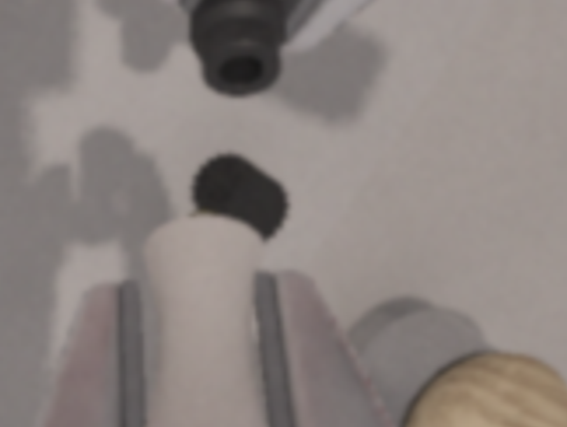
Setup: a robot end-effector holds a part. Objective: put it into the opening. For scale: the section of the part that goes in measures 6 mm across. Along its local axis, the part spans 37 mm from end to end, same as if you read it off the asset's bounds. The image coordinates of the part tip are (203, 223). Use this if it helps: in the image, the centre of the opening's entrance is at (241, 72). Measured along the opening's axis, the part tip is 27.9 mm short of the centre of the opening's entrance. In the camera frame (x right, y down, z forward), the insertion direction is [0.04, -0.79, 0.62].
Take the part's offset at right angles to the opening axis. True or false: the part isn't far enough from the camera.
False
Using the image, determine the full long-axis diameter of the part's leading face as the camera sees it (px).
42
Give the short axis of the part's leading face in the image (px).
26
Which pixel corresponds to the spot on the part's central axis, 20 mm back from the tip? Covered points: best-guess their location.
(204, 345)
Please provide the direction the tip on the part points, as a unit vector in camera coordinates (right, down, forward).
[0.08, -0.77, 0.63]
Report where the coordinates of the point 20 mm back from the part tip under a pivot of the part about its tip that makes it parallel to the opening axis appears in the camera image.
(210, 347)
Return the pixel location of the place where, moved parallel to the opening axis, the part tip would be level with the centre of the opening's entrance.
(196, 81)
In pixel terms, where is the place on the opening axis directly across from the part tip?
(254, 214)
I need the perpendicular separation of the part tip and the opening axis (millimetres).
7
